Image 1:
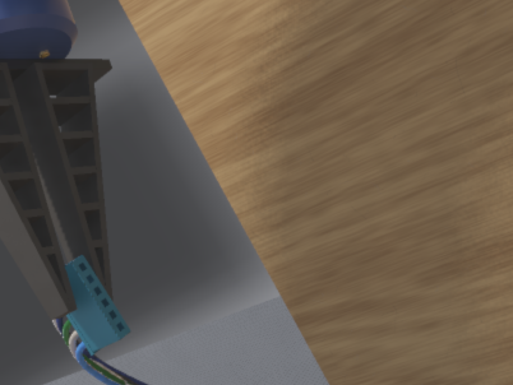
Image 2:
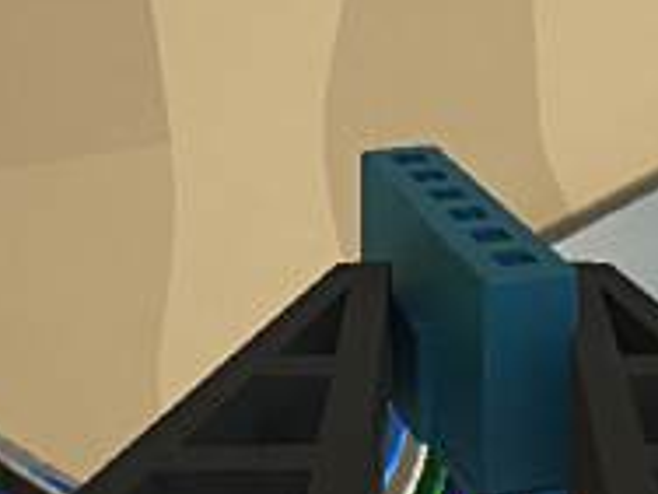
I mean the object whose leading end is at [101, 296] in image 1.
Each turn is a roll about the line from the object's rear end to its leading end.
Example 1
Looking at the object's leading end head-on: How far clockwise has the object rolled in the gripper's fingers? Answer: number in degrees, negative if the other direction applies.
-18
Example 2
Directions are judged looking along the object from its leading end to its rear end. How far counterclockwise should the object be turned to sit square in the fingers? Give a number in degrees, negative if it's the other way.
-18
